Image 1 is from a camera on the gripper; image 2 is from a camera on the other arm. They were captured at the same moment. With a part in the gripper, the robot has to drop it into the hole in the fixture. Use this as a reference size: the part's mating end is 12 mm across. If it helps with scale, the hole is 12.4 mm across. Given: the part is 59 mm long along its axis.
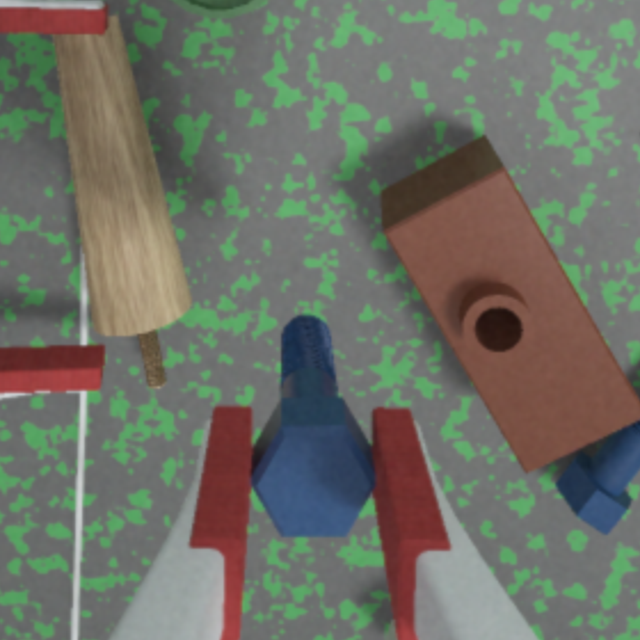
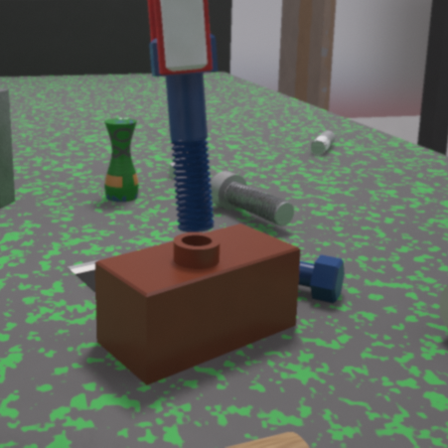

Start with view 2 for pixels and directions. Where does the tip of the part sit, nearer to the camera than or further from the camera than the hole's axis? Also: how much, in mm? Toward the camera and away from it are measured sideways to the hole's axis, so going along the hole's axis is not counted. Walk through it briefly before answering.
View 2: tip at (196, 227), hole at (196, 240)
View 1: tip at (306, 337), hole at (498, 329)
Let g be the gap along the axis, d the offset away from view 2's camera, and s the offset to the right in view 2
s ≈ -0.3 mm
In view 2 it looks 4.0 mm out along the axis: 0.93 g + 0.36 d = 4.0
In view 1 it looks -43.3 mm across the axis (right is positive): 0.88 d - 0.47 s = -43.3
Solving: g = 23.4 mm, d = -49.4 mm
Answer: nearer, 49.4 mm

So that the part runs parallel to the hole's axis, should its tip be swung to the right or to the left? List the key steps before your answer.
Tip at (196, 227)
30 mm back along its center line: (188, 133)
If it were straight, that would be at (197, 134)
The difference has a component of 8.9 px to the left
At about 3.28 px/mm, that's 8.9 / 3.28 = 2.7 mm
Its tail end leans asin(2.7 / 30) = 5° that way, so its tip points to the right
Answer: left

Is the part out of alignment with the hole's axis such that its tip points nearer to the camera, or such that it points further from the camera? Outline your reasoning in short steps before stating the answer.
If it were straight, the part would be seen about 70° from end-on
It's seen about 74° from end-on
Its tail end leans 74 - 70 = 4° further from the camera, so its tip points nearer to the camera
Answer: nearer
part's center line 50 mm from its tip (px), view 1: (312, 454)
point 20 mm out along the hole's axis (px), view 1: (512, 369)
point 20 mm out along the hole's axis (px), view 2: (197, 192)
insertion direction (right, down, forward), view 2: [0.01, 0.97, 0.24]
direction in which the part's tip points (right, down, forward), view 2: [0.09, 0.98, 0.15]
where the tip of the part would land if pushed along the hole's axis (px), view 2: (194, 296)
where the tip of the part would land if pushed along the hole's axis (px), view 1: (312, 294)
